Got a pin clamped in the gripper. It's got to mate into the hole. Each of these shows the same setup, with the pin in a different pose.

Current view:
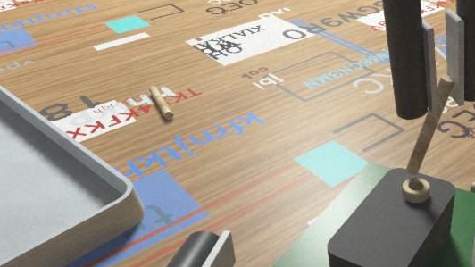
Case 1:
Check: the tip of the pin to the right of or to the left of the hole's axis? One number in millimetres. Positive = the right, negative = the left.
-2.2
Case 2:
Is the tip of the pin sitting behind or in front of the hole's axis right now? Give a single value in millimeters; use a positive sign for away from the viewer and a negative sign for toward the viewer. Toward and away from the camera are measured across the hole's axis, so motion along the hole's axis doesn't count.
6.7
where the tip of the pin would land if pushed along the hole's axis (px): (411, 176)

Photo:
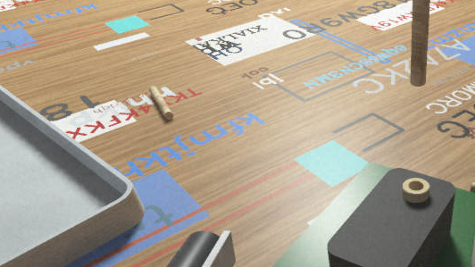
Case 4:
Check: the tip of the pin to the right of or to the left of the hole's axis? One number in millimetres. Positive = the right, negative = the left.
-1.3
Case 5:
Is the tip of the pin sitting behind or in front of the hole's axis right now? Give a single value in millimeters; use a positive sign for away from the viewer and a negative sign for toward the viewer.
1.5
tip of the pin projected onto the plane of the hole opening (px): (413, 183)

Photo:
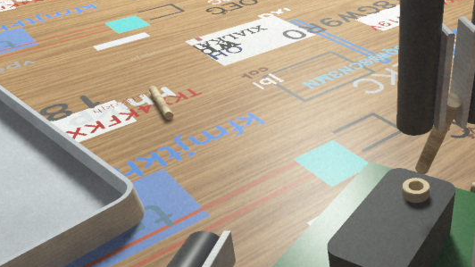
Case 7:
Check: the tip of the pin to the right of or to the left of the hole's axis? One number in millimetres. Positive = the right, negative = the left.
2.0
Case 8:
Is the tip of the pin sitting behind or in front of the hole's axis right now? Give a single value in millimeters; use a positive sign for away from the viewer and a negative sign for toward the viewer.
-2.8
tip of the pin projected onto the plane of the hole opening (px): (420, 190)

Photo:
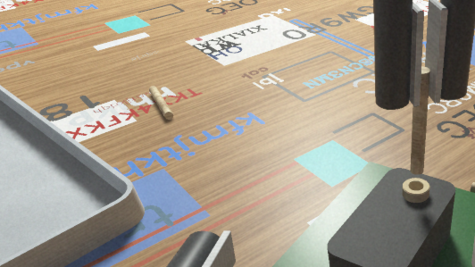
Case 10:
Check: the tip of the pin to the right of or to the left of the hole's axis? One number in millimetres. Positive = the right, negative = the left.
0.0
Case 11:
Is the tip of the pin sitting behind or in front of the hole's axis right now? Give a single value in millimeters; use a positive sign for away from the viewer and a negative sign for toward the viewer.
0.0
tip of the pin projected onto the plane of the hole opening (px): (416, 185)

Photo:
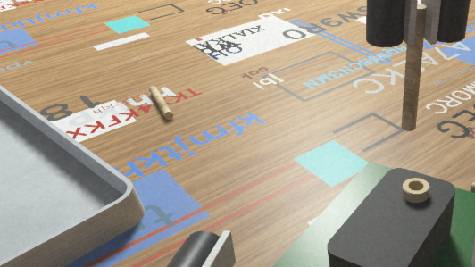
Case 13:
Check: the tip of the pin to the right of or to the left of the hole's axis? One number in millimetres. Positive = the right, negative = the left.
-4.2
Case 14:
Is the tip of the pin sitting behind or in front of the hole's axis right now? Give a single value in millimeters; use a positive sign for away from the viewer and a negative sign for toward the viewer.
-0.7
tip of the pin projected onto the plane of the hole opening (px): (406, 186)

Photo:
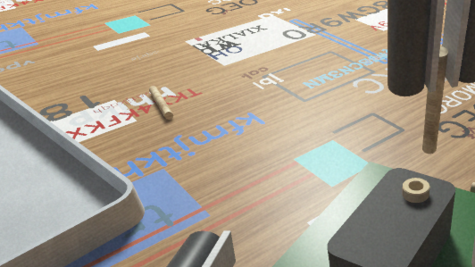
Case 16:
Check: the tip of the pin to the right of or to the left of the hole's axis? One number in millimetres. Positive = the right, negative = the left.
4.5
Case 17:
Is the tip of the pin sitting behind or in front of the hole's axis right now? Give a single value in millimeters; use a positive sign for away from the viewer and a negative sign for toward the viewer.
-0.9
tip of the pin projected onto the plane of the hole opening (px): (426, 187)

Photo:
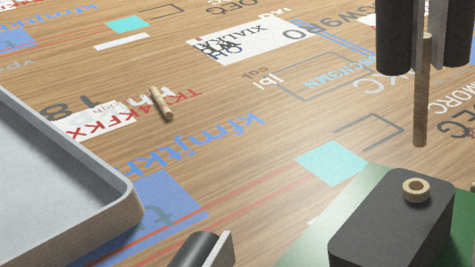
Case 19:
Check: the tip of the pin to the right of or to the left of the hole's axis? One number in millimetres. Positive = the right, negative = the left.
0.5
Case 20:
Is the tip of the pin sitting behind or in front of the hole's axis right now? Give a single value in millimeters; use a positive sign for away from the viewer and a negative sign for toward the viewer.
4.3
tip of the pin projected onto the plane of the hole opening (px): (417, 179)
